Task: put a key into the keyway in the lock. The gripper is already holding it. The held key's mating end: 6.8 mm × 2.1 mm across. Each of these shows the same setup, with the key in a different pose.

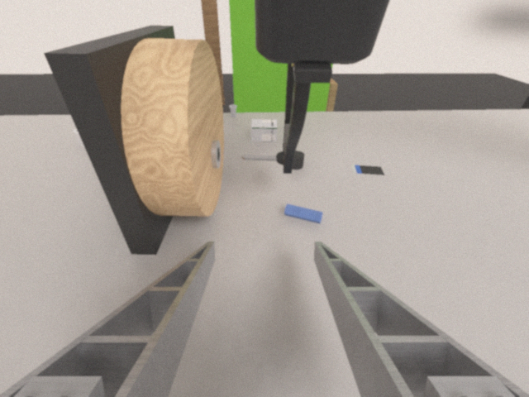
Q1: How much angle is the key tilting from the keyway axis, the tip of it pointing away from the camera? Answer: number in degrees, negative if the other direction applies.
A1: -1
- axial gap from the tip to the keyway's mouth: 21.1 mm

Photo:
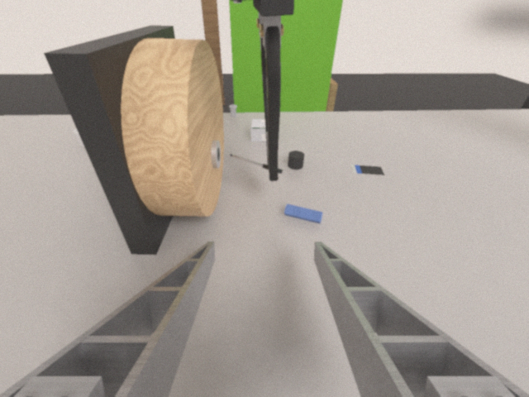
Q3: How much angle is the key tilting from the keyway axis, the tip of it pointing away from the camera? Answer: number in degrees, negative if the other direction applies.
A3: 8
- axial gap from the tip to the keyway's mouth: 10.8 mm

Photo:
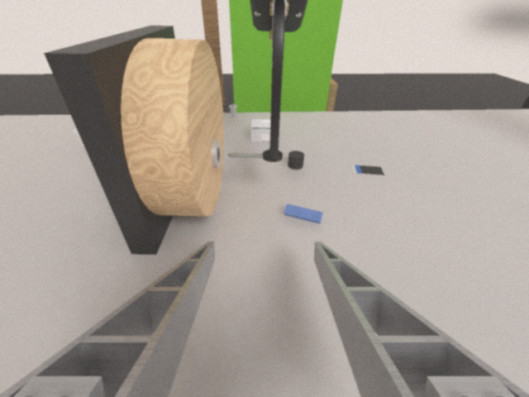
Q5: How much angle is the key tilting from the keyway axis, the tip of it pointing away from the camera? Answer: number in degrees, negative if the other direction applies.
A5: 0
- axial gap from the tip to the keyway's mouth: 8.7 mm
